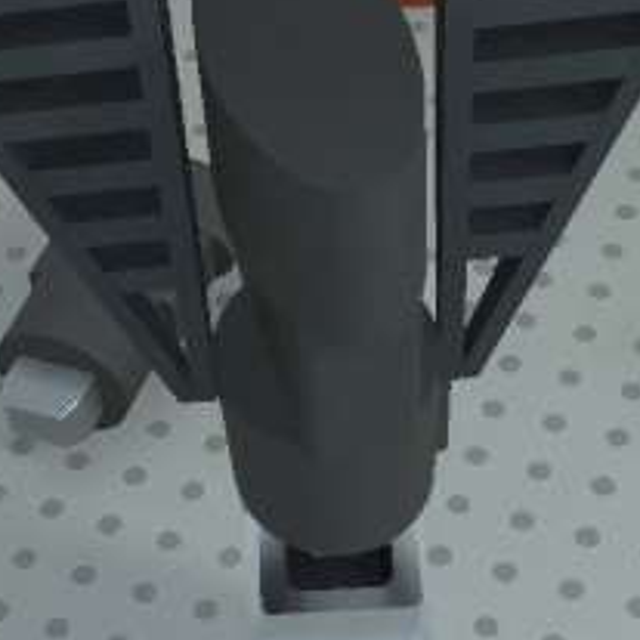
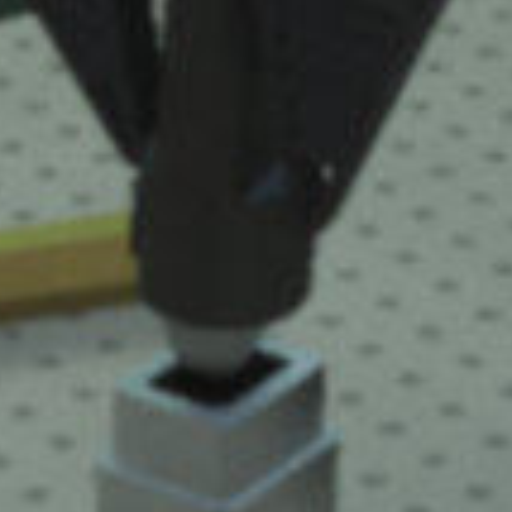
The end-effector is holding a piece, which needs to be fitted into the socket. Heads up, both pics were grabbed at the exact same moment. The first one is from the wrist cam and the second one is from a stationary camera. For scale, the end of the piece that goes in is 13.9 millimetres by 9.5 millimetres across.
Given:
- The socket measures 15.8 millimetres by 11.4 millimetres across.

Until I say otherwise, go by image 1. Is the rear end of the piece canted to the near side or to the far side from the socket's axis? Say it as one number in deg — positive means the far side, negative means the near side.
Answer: -1.5
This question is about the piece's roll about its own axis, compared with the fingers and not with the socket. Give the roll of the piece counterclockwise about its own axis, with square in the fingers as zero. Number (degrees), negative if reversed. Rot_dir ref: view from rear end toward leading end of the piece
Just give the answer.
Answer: 13.3
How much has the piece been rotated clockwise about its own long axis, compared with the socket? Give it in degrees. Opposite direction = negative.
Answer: -13.3
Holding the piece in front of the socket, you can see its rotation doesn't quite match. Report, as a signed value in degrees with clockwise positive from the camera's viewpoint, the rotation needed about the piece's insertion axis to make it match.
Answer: +13.3 degrees
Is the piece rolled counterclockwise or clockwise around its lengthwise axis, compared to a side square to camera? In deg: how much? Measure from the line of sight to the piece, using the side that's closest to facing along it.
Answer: counterclockwise, 13.3°
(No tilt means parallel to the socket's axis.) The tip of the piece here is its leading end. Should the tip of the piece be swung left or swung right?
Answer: It should be swung left.
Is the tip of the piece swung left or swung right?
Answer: It's swung right.
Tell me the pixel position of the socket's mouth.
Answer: x=336, y=529
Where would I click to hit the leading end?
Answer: x=336, y=514
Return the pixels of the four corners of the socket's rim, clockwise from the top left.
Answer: x=285, y=478, x=380, y=472, x=390, y=582, x=290, y=588
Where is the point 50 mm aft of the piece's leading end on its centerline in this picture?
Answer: x=311, y=148
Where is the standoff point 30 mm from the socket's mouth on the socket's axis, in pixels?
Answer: x=335, y=342
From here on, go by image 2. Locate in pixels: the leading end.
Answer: x=219, y=353
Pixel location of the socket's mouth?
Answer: x=219, y=372
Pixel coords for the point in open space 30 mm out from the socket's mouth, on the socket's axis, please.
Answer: x=223, y=156
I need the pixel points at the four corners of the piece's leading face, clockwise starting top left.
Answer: x=209, y=330, x=260, y=342, x=230, y=377, x=178, y=364
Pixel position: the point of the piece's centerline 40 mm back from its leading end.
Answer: x=239, y=62
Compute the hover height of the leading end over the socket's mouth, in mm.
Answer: 3 mm
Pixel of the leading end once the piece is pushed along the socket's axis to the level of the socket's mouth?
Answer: x=219, y=372
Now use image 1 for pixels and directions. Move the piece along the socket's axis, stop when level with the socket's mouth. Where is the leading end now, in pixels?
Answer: x=336, y=529
